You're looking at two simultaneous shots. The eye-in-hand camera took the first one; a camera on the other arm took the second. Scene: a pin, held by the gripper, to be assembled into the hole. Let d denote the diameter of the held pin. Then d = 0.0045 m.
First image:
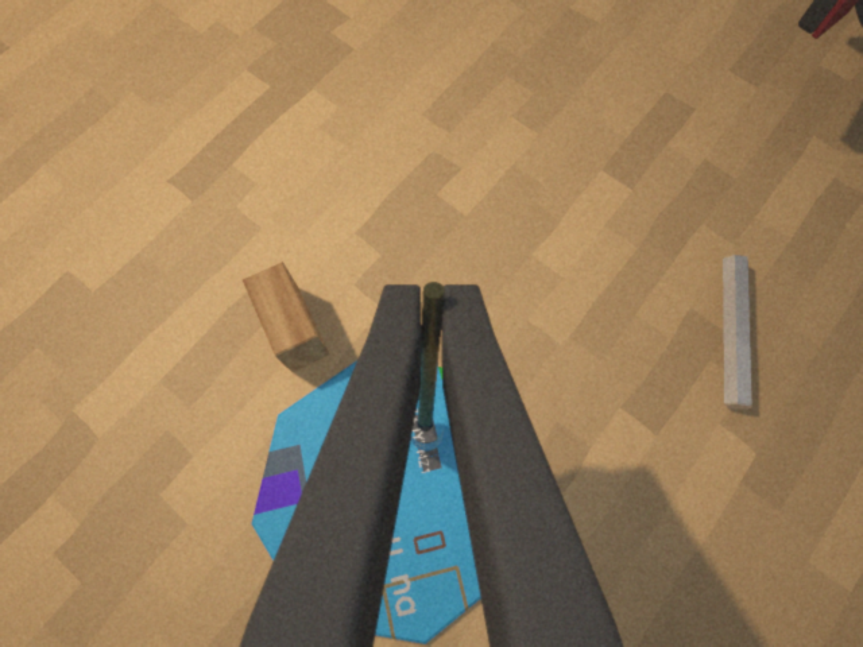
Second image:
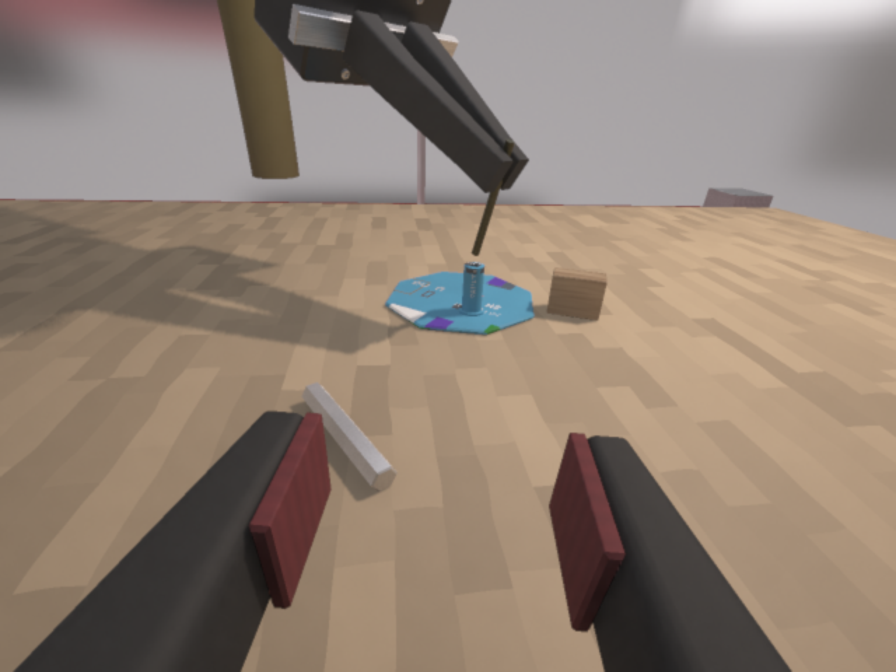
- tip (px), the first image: [425, 419]
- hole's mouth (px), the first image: [425, 422]
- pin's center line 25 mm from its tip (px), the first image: [428, 376]
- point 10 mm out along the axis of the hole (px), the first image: [425, 418]
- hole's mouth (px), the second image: [474, 265]
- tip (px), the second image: [475, 253]
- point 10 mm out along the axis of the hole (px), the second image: [475, 247]
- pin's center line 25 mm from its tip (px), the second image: [488, 212]
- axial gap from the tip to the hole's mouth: 6.6 mm
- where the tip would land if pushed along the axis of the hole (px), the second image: [474, 265]
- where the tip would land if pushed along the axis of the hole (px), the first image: [425, 422]

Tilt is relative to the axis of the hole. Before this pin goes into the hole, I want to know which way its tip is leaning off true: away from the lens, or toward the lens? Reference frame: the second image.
Away from the lens

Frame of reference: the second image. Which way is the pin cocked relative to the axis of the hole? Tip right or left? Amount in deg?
12.1° left

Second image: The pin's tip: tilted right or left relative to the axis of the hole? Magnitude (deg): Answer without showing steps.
12.1° left

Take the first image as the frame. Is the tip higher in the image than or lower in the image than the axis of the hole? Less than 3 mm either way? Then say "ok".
ok

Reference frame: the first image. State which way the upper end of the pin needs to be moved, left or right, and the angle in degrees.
Left, 2.2 degrees

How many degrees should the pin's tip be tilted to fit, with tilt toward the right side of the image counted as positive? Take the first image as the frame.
2.2°
